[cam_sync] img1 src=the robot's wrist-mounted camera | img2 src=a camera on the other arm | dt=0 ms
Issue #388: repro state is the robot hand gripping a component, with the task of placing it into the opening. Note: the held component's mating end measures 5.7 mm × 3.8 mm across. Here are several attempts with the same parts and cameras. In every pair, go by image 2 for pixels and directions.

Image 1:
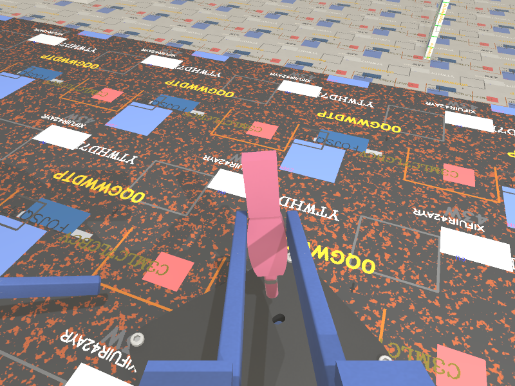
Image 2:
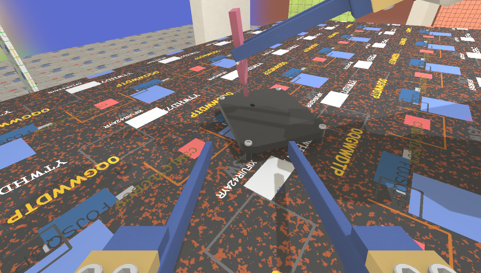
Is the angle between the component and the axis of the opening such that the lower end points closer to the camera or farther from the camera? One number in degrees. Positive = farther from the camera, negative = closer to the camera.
5
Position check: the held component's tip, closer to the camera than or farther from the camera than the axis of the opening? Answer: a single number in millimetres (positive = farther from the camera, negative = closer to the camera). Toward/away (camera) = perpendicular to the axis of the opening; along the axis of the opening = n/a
-2.1
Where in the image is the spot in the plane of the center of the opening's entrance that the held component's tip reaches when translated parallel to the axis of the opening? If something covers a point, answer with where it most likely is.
(246,106)

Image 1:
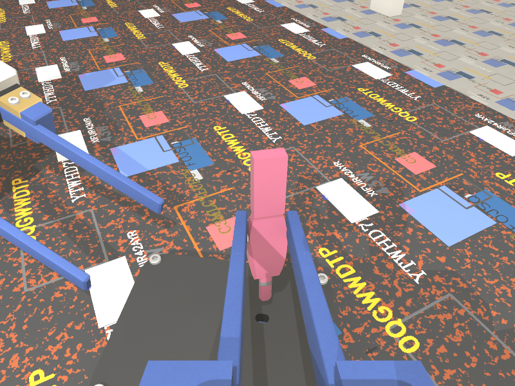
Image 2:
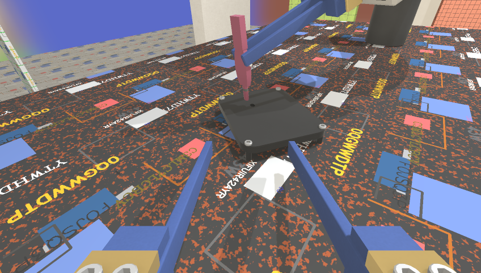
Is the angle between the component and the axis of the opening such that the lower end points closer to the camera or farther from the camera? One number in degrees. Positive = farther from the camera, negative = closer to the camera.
2
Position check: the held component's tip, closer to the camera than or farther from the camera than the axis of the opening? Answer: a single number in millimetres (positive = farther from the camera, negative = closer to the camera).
-1.6
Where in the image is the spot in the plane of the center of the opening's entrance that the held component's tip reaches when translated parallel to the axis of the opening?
(246,106)
